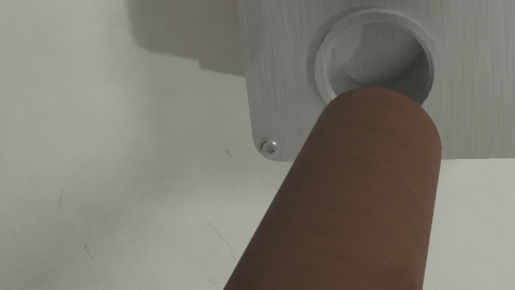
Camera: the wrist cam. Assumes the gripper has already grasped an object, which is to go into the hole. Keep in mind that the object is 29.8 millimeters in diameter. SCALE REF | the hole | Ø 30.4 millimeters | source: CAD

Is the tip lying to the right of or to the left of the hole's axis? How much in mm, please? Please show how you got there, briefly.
Tip at (376, 145), hole at (377, 72)
Gap along the axis ≈ 45.3 mm
Pushed straight in, it lands at (377, 72)
Its miss has a component of 0.0 px right
Scale that way ≈ 3.37 px/mm
Offset = 0.0 / 3.37 = 0.0 mm
Answer: 0.0 mm

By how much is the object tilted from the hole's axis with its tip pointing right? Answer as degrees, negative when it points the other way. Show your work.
Tip at (376, 145)
30 mm back along its center line: (350, 221)
If it were straight, that would be at (375, 222)
The difference has a component of 24.5 px left
At about 5.3 px/mm, that's 24.5 / 5.3 = 4.6 mm
Its tail end leans asin(4.6 / 30) = 9° that way, so its tip points right
Answer: 9

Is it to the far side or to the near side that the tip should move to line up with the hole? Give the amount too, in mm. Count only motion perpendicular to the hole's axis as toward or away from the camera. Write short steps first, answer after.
Tip at (376, 145), hole at (377, 72)
Gap along the axis ≈ 45.3 mm
Pushed straight in, it lands at (377, 72)
Its miss has a component of 0.3 px to the near side
Scale that way ≈ 3.12 px/mm
Offset = 0.3 / 3.12 = 0.1 mm
Answer: 0.1 mm to the far side

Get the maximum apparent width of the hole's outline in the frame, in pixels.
102

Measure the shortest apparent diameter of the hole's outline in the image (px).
94

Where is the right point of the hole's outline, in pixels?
(429, 74)

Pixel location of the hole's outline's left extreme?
(327, 70)

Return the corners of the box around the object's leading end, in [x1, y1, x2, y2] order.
[314, 87, 441, 202]

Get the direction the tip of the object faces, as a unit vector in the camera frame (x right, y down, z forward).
[0.29, -0.27, 0.92]

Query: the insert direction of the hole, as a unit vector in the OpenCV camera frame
[0.14, -0.27, 0.95]

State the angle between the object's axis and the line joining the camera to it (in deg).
30
